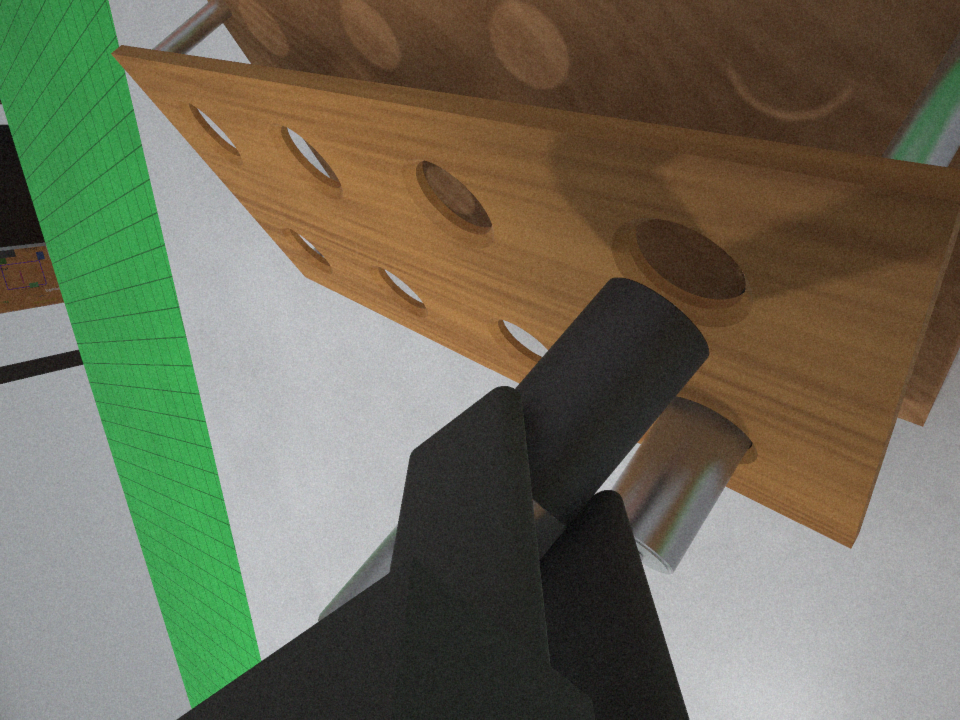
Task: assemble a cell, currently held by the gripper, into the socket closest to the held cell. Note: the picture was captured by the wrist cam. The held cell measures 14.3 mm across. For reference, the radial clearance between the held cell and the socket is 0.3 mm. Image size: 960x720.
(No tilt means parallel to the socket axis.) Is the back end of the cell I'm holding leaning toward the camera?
No.

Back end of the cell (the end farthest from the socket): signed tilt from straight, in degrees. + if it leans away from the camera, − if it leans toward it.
10°

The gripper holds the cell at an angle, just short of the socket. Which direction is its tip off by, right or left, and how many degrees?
Right, 5 degrees

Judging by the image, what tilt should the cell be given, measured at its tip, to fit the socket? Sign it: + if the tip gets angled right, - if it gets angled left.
-5°

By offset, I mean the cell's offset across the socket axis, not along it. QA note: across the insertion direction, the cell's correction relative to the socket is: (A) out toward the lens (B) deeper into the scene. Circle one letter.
A

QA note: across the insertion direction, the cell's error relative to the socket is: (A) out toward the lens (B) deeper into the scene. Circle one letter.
B

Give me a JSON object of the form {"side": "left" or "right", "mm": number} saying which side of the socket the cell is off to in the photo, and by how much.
{"side": "right", "mm": 0.9}

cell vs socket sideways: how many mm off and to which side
0.9 mm, right

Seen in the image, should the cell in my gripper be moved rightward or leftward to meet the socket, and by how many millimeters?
Leftward, 0.9 mm
